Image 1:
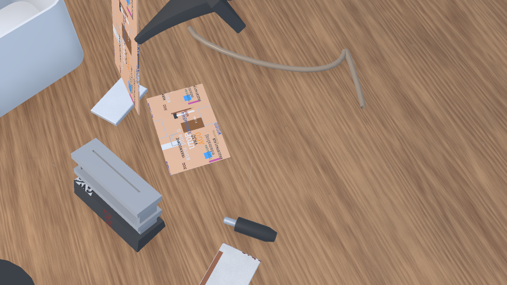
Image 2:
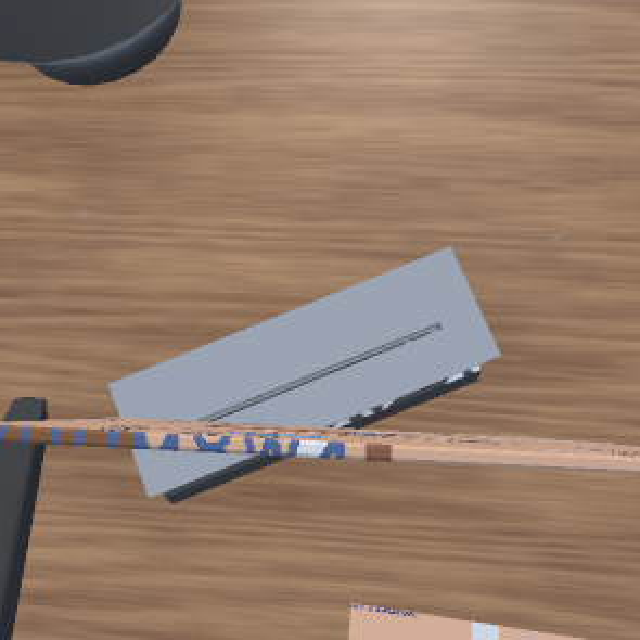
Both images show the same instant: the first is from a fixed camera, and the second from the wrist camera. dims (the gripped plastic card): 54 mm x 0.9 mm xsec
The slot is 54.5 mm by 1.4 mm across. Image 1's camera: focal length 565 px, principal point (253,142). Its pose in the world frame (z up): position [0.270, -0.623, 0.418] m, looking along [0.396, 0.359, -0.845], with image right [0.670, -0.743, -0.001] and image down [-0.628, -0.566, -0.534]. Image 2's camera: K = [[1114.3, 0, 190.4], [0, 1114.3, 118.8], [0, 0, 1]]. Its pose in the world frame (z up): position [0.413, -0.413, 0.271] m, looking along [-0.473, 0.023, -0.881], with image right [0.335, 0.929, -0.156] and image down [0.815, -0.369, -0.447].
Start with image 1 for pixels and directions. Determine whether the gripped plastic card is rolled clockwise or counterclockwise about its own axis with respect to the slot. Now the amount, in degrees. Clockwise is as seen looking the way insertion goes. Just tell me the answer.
Clockwise, 23.9°
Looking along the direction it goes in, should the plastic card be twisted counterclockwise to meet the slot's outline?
Yes.
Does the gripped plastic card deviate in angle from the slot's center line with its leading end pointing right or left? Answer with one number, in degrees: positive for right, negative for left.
-1.0
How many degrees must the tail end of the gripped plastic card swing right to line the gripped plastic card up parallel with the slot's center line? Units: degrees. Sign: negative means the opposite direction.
-1.0
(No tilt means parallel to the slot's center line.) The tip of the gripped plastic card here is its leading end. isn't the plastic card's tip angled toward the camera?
yes
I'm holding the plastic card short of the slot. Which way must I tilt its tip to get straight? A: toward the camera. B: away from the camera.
B
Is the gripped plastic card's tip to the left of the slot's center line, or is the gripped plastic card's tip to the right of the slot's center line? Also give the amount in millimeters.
Right, 11.9 mm
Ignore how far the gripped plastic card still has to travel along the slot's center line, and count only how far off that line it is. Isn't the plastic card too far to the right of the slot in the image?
Yes
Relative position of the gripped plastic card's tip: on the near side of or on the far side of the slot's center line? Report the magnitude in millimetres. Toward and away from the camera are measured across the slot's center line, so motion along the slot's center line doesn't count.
Far side, 3.0 mm
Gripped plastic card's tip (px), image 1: (126,87)
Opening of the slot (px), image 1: (115,170)
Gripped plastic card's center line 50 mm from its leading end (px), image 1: (124,24)
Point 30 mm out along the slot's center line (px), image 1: (113,145)
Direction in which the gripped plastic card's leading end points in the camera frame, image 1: [-0.13, 0.68, 0.72]
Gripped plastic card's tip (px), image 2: (331,431)
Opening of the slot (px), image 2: (317,375)
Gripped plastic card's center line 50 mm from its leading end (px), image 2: (376,440)
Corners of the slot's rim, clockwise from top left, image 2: (196,420), (435,324), (438,330), (199,427)
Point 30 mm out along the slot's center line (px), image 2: (320,364)
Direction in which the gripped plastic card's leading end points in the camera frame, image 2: [0.04, 0.25, 0.97]
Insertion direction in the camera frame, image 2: [0.09, 0.28, 0.96]
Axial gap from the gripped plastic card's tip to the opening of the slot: 84.1 mm
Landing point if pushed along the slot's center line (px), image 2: (318,437)
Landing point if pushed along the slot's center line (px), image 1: (131,166)
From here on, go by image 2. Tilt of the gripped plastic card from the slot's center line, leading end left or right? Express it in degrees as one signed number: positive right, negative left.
-2.5
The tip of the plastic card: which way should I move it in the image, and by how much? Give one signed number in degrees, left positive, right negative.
-2.5°
